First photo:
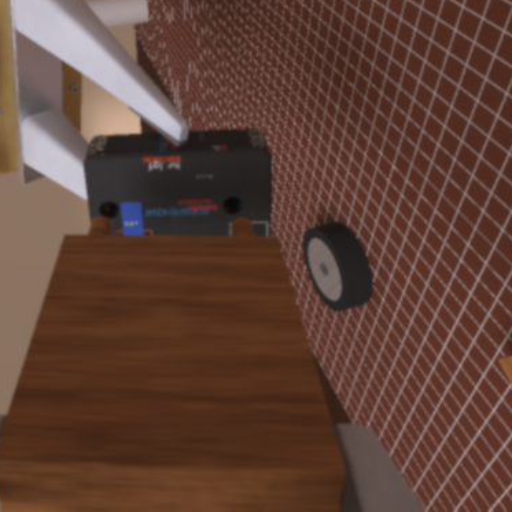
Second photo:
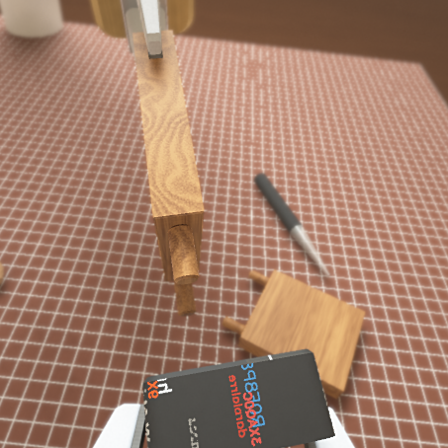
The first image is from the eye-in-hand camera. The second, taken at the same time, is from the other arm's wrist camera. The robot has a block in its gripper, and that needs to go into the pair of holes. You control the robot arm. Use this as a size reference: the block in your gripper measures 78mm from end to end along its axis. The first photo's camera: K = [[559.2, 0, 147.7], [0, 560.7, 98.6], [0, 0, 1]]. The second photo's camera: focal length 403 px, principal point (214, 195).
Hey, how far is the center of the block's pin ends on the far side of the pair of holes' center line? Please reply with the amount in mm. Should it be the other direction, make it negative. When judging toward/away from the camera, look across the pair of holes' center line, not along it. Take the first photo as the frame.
-6.6

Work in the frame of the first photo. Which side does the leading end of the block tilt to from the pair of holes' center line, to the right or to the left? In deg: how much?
0°

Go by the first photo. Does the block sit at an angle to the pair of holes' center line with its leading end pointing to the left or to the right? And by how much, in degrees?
0°

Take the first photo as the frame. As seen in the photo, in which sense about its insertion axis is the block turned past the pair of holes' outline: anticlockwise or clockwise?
clockwise

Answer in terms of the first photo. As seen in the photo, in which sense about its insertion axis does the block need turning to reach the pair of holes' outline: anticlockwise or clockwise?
anticlockwise
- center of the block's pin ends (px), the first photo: (170, 224)
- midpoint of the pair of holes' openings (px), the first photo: (170, 208)
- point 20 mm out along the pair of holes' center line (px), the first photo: (170, 244)
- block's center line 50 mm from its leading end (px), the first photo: (168, 360)
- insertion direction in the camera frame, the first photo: [0.05, -0.35, 0.93]
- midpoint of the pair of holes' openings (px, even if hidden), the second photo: (222, 371)
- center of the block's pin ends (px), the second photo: (187, 300)
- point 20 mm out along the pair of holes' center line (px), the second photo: (210, 296)
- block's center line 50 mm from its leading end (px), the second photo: (167, 154)
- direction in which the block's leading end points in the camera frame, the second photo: [0.17, 0.88, -0.45]
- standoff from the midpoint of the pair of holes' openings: 19.8 mm
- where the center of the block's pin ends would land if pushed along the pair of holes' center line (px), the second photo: (197, 375)
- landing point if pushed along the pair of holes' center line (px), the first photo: (171, 190)
